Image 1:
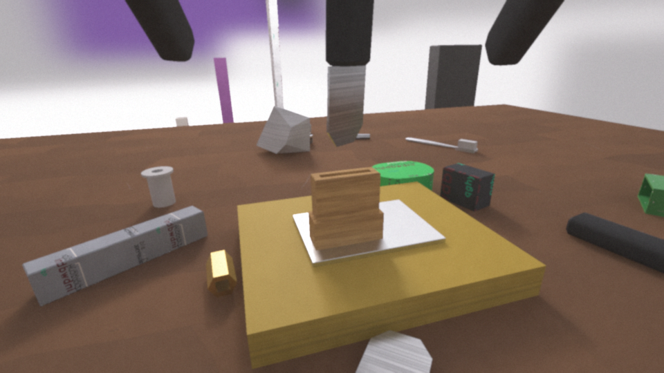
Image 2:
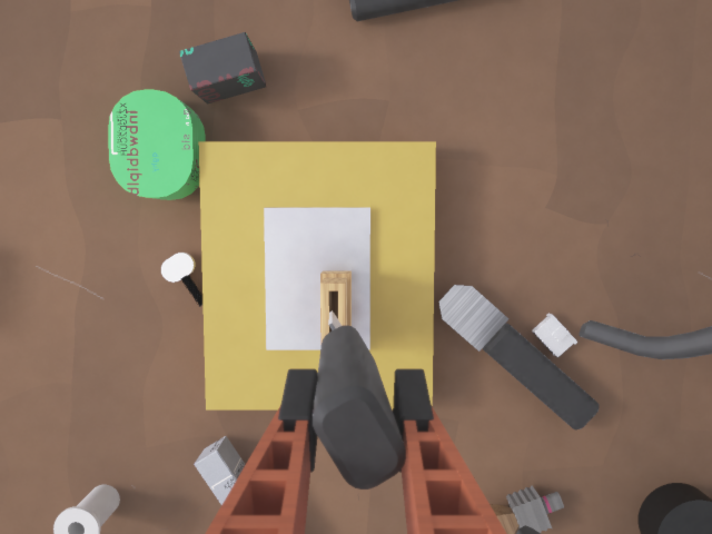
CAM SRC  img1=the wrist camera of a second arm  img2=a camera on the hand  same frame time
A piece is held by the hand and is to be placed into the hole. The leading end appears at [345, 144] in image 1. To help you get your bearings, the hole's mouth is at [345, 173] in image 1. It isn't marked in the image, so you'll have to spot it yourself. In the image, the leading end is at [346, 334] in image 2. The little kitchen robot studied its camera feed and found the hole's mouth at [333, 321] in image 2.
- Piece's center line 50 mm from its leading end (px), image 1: [349, 32]
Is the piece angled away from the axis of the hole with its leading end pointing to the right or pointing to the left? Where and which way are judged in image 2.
Left
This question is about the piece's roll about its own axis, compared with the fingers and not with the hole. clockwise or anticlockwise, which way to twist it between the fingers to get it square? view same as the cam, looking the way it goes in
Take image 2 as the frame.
clockwise
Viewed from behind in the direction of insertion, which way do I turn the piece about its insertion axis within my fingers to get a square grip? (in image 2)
Clockwise
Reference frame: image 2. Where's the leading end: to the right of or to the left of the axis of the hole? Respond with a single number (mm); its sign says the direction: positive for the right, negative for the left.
6.0
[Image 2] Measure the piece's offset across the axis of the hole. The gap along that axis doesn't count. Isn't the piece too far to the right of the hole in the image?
Yes
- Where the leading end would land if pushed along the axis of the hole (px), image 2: [346, 325]
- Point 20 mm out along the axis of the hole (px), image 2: [331, 330]
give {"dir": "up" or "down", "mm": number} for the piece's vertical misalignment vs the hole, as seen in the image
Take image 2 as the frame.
{"dir": "down", "mm": 2.2}
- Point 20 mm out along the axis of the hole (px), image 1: [345, 136]
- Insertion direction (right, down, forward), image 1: [0.02, 0.93, 0.37]
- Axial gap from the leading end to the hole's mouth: 17.4 mm
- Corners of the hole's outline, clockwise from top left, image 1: [318, 175], [368, 169], [371, 171], [320, 177]
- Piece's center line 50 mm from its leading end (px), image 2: [350, 364]
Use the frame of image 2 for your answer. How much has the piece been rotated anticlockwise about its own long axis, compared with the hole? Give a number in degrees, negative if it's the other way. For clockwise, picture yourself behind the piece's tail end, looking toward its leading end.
30
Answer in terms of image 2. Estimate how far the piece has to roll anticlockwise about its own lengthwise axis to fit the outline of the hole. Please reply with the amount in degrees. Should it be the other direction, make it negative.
-30
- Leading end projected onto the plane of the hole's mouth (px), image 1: [345, 177]
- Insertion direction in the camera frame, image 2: [0.00, -0.08, 1.00]
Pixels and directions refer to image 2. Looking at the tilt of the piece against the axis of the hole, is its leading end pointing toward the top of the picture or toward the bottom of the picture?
Down
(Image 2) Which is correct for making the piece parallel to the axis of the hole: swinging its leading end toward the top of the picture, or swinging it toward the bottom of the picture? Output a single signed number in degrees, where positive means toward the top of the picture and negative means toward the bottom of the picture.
2
